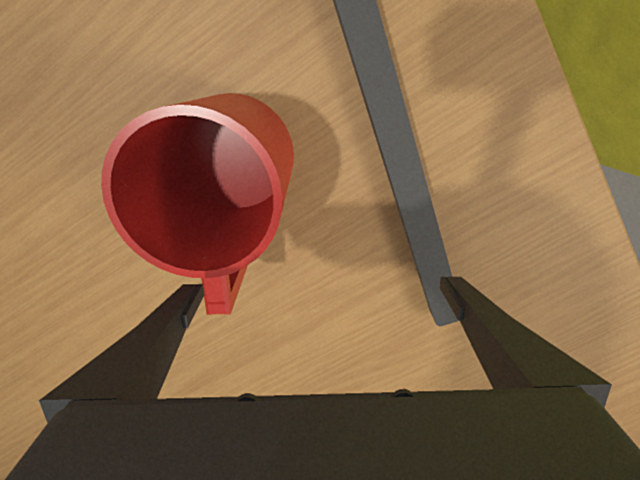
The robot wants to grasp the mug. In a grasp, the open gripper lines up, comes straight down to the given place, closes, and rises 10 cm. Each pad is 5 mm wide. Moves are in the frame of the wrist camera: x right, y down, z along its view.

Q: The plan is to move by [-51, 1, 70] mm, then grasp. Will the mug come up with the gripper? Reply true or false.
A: true
